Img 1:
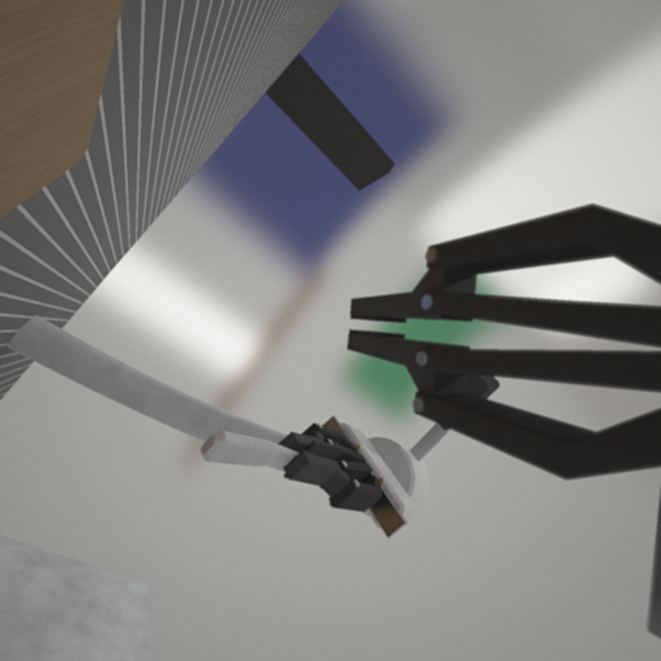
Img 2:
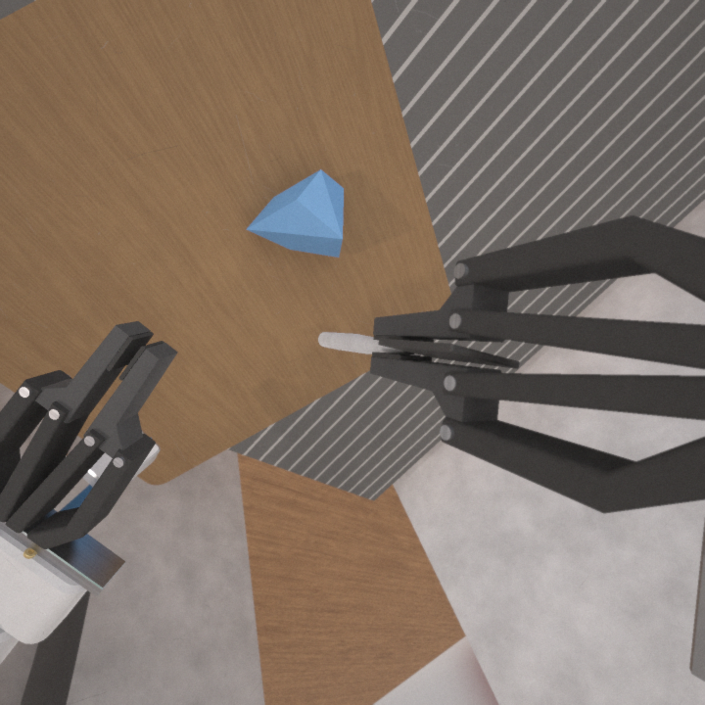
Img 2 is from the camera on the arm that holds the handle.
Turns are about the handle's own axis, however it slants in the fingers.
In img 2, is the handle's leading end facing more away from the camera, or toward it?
away
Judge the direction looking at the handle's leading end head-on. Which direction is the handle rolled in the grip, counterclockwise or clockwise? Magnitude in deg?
counterclockwise, 7°
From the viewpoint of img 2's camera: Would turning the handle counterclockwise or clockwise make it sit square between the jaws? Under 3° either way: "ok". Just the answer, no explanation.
counterclockwise
